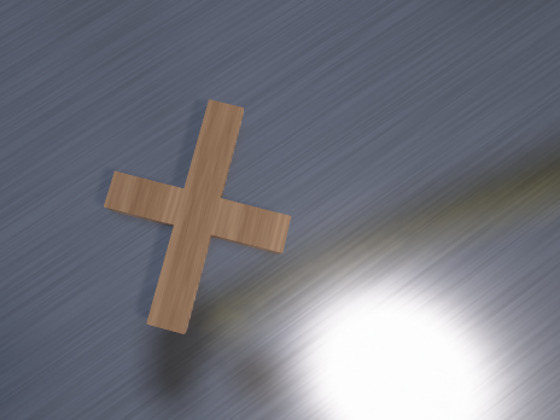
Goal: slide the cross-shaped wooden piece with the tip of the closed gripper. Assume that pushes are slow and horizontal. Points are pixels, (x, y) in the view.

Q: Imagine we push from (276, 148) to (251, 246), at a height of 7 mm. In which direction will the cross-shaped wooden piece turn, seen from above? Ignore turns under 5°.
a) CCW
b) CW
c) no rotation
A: b
